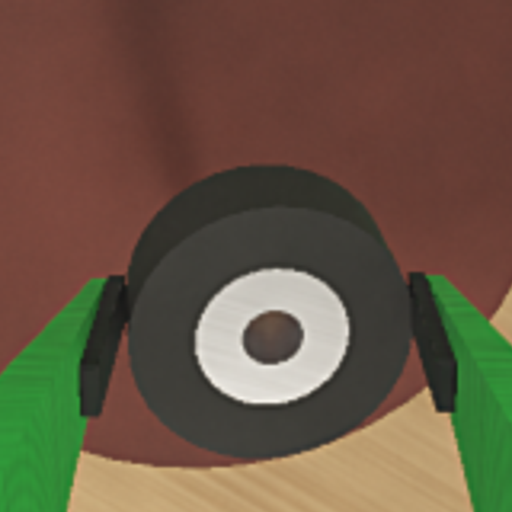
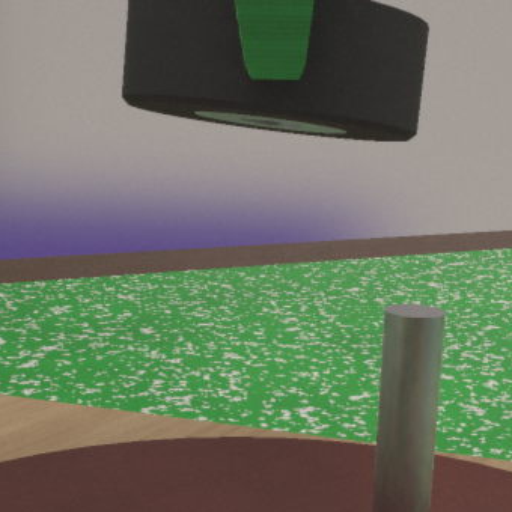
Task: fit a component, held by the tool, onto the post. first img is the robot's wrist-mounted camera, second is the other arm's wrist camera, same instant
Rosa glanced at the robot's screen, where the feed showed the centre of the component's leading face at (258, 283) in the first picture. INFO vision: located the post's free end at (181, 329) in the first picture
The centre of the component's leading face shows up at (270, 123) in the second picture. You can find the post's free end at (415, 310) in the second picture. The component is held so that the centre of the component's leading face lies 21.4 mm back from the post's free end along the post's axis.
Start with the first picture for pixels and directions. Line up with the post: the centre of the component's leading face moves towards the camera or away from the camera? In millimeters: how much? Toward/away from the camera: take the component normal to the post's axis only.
Away, 19.3 mm

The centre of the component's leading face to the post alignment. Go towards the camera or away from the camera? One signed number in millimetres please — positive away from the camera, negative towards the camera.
19.3

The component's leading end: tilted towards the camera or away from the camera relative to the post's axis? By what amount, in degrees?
Towards, 4 deg

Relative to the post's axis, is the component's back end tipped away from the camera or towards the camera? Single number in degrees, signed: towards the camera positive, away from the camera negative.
-4

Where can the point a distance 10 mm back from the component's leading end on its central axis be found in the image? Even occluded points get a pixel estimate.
(268, 321)

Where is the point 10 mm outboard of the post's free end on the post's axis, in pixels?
(177, 359)

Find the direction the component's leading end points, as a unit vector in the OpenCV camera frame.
[-0.13, -0.31, 0.94]

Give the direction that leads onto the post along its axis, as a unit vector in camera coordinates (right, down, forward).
[0.00, -0.24, 0.97]

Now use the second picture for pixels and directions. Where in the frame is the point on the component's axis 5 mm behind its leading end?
(274, 83)

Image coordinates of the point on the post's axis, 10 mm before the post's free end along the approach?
(420, 233)

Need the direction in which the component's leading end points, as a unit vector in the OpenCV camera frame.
[-0.12, 0.97, 0.19]

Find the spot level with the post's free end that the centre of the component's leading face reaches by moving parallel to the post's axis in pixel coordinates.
(266, 285)

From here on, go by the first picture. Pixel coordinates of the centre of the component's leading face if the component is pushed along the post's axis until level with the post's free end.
(258, 225)
